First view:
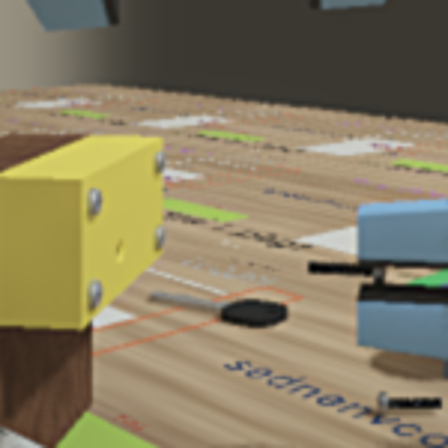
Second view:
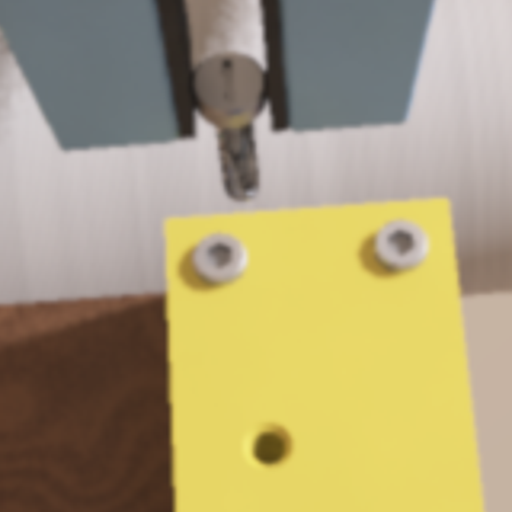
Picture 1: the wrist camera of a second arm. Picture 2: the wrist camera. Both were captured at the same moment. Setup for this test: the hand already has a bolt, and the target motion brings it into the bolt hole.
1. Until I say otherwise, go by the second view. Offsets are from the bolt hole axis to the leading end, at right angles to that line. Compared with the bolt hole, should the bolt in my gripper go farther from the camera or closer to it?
It should go closer to the camera.

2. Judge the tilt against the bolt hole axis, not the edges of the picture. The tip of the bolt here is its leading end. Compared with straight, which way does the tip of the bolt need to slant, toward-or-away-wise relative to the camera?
Away from the camera

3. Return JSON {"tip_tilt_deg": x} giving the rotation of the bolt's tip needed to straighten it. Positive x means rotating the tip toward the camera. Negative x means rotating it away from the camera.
{"tip_tilt_deg": -2}
